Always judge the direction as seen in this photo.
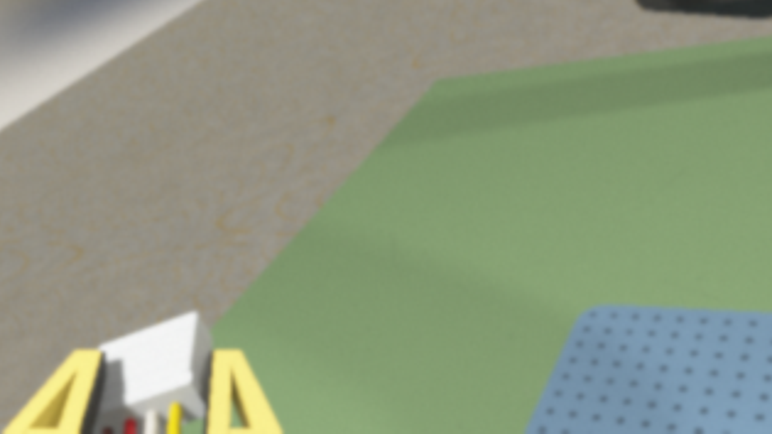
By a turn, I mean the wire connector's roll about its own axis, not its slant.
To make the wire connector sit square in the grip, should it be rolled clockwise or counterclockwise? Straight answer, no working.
clockwise
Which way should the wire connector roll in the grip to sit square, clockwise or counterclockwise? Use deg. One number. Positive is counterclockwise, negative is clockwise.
-26
